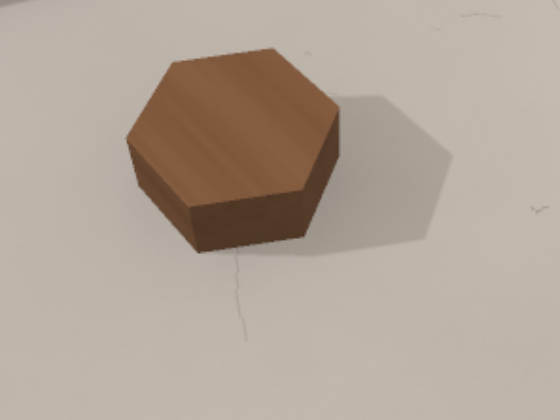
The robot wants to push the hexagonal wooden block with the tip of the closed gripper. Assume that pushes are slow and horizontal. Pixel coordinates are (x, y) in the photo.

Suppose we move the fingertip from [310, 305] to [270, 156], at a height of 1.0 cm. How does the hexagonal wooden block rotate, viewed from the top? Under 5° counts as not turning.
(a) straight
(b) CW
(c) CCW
c
